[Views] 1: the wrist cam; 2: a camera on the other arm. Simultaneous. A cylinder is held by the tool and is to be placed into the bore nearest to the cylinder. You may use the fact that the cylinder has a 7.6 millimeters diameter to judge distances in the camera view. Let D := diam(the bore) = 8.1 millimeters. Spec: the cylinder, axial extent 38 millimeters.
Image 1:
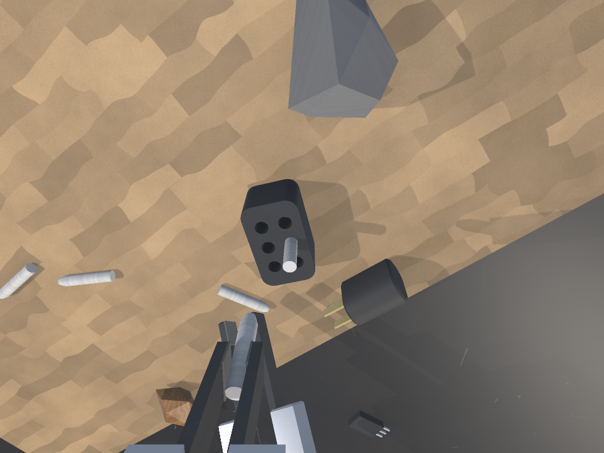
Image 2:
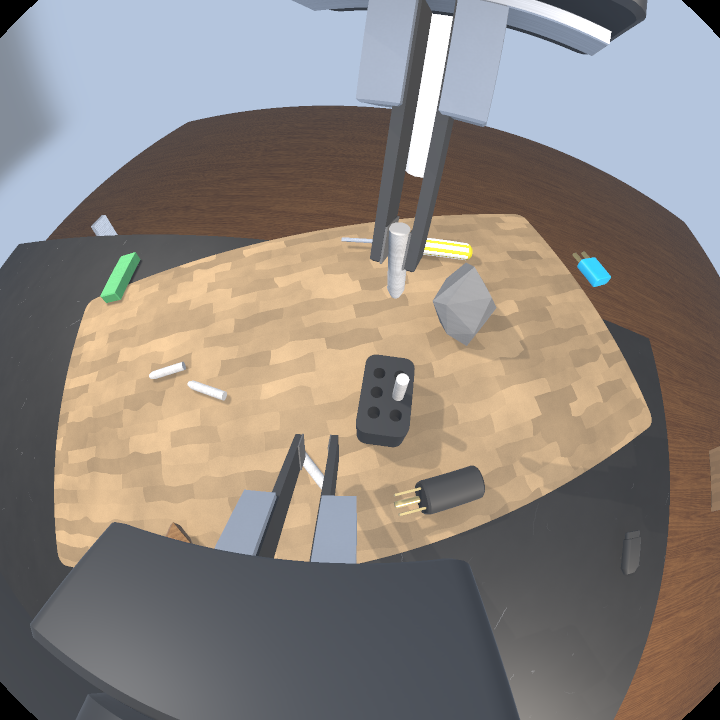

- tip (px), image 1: [250, 316]
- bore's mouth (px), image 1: [261, 227]
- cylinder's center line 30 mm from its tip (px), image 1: [239, 374]
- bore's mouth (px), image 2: [379, 373]
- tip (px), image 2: [395, 294]
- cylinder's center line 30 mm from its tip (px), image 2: [398, 245]
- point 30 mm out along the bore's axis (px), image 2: [382, 350]
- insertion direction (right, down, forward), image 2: [0.00, 0.48, 0.88]
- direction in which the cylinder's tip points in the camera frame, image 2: [0.05, 0.44, 0.90]
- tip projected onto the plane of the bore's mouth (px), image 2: [383, 372]
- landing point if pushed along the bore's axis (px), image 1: [265, 225]
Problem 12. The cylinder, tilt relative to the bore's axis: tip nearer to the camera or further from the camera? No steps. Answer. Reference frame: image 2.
further
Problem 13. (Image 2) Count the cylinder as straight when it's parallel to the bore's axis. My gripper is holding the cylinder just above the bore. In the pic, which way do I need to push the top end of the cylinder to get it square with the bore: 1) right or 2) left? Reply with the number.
1
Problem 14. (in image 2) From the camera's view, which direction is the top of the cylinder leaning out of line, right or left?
Left
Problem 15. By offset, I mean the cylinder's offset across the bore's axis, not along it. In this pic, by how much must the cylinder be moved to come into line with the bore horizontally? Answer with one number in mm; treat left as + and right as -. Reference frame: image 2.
+3 mm
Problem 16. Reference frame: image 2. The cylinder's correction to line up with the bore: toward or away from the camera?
Toward
